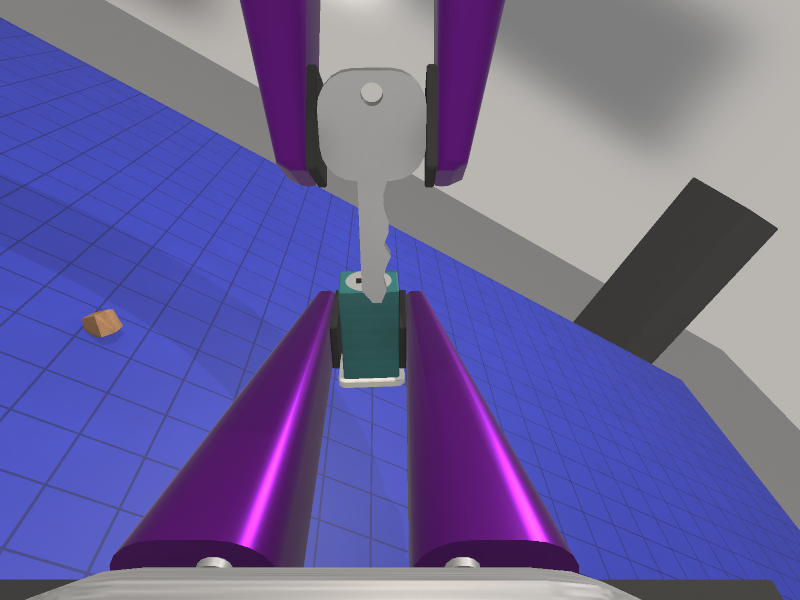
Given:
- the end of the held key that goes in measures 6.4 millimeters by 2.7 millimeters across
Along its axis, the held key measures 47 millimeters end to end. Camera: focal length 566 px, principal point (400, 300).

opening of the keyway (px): (368, 280)
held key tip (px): (377, 299)
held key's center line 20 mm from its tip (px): (374, 213)
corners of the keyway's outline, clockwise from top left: (356, 278), (380, 277), (381, 282), (356, 283)
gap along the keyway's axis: 9.9 mm
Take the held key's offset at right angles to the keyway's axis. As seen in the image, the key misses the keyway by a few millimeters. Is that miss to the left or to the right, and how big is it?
To the right, 1.9 mm
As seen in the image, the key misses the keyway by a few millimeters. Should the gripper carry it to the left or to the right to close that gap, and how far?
To the left, 1.9 mm
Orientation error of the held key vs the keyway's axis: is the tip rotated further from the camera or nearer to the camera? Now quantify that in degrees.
0 degrees
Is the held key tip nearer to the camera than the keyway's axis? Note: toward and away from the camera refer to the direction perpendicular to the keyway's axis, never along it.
yes
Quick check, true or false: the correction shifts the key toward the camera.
False
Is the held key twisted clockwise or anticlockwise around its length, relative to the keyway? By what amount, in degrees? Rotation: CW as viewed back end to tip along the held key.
clockwise, 1 degree
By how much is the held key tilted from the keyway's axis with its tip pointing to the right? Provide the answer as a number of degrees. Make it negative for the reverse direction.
0
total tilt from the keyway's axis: 0 degrees
